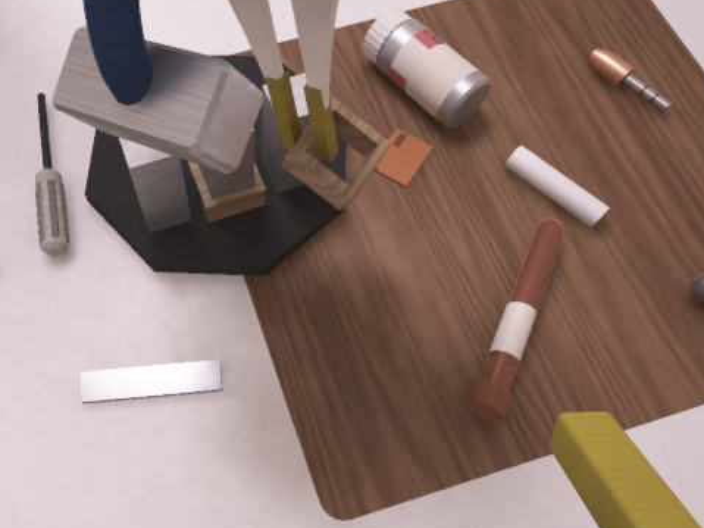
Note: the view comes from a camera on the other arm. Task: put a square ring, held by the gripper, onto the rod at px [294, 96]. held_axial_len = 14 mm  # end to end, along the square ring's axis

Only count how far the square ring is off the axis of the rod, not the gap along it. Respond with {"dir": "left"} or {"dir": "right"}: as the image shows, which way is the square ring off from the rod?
{"dir": "right"}
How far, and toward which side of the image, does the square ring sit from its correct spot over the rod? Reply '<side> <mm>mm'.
right 19.1mm
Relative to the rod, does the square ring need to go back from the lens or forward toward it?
Back from the lens, 38.7 mm.
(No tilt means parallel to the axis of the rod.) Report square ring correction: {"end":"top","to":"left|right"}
{"end":"top","to":"left"}
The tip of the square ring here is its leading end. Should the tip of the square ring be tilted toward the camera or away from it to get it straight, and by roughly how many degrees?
Toward the camera, 11°
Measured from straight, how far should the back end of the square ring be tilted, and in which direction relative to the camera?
11°, away from the camera
